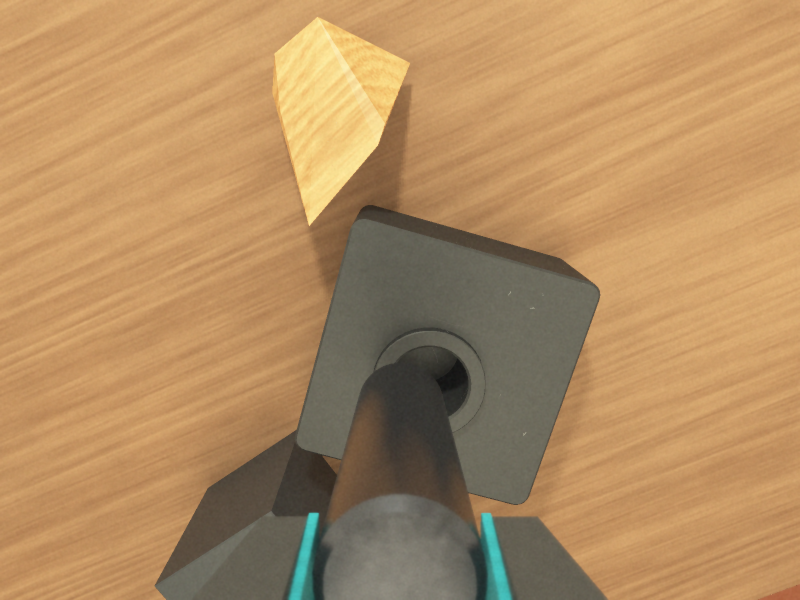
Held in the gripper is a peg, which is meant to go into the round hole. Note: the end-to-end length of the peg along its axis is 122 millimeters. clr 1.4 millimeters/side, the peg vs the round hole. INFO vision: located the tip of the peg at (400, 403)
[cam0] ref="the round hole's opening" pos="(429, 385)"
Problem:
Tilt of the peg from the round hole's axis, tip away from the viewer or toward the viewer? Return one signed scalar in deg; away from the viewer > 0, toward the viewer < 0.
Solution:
8

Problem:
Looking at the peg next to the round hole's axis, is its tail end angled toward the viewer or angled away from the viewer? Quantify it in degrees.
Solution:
Toward, 8°

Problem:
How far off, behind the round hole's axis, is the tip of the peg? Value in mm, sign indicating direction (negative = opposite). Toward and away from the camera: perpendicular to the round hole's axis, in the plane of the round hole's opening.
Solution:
-9.0

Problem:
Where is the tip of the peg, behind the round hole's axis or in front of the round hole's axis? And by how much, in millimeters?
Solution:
In front, 9.0 mm

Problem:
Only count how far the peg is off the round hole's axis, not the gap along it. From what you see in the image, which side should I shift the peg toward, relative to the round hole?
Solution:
The right

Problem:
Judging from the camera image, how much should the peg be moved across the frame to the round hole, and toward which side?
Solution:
10.4 mm toward the right
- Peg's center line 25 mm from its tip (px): (400, 423)
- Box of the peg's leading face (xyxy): [364, 367, 436, 438]
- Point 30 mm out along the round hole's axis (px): (432, 416)
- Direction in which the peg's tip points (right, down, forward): [0.00, -0.09, 1.00]
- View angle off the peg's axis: 13°
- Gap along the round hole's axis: 39.0 mm
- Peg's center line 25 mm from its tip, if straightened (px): (400, 434)
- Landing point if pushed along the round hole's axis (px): (400, 365)
